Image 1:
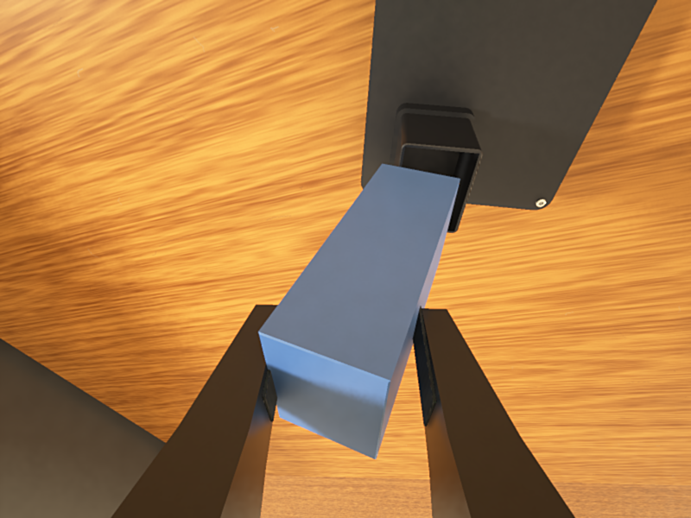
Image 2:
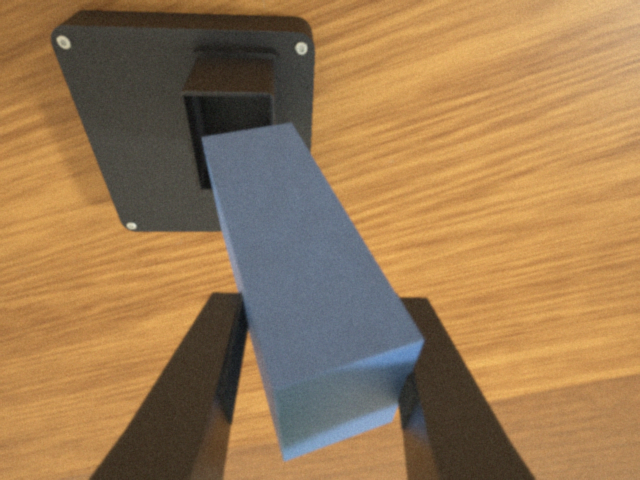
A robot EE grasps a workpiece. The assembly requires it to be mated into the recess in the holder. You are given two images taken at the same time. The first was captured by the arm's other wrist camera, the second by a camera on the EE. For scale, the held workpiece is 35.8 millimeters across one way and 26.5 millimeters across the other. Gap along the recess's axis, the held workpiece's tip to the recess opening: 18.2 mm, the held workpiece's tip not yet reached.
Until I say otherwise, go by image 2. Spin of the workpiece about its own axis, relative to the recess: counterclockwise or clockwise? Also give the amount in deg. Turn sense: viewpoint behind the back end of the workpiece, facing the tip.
Counterclockwise, 2°

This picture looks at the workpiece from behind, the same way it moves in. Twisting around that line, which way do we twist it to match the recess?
Clockwise.

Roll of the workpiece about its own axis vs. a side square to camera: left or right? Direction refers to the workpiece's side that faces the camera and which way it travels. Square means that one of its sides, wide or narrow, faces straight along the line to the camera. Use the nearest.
Right

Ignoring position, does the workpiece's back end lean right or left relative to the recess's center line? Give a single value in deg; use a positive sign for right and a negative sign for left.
16

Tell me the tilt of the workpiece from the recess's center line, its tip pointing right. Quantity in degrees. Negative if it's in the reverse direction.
-16
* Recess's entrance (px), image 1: [431, 192]
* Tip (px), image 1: [412, 215]
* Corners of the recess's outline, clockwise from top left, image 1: [405, 146], [479, 153], [454, 231], [392, 225]
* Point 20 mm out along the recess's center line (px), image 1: [435, 222]
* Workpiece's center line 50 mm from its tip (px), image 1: [366, 312]
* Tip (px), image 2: [253, 179]
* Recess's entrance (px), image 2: [232, 147]
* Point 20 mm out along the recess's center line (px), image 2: [226, 180]
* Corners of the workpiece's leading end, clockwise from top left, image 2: [201, 136], [291, 122], [294, 212], [221, 228]
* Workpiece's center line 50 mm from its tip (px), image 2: [301, 299]
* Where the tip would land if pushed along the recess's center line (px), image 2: [256, 149]
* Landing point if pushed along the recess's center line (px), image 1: [411, 188]

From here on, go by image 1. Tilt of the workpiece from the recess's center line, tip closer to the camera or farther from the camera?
Farther

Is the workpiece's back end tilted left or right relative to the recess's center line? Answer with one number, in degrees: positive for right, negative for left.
-15

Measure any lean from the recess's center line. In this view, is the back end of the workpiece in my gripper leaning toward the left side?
Yes
